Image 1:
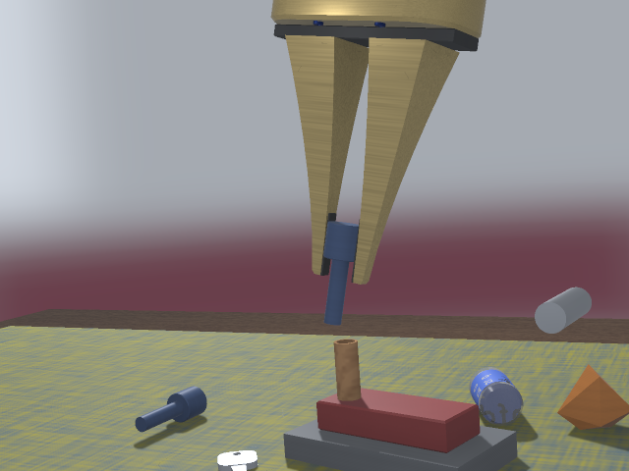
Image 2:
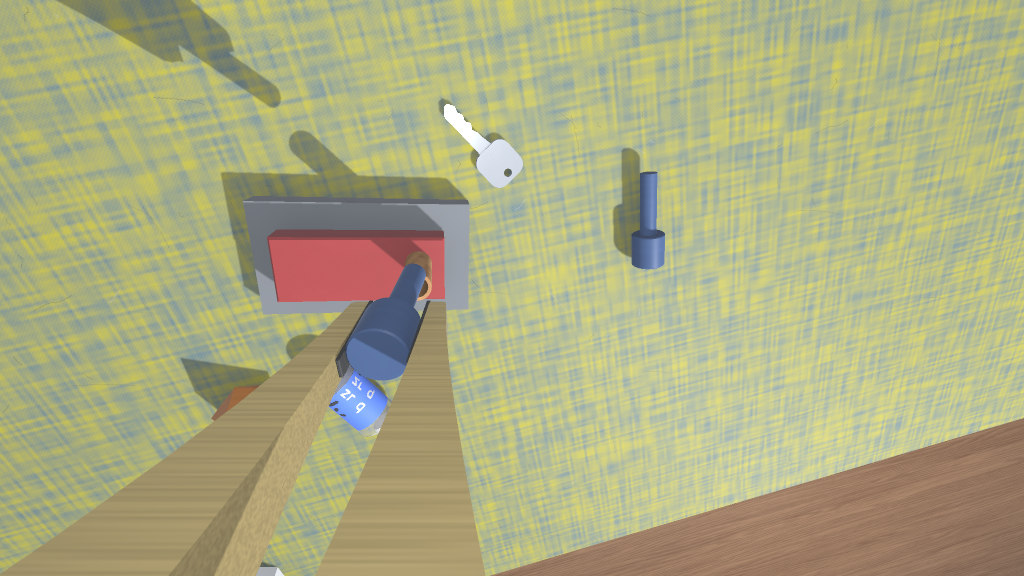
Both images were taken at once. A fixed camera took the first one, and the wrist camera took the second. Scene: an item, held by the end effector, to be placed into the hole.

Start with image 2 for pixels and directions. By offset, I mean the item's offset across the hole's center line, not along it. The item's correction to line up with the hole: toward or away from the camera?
Away
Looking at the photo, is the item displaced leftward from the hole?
Yes
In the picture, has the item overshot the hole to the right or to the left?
It has overshot to the left.
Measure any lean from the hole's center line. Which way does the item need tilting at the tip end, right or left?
Left
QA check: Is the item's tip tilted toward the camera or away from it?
The tip is tilted 7.6° toward the camera.
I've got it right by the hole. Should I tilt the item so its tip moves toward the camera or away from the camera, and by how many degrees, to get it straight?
Tip away from the camera, 7.6°
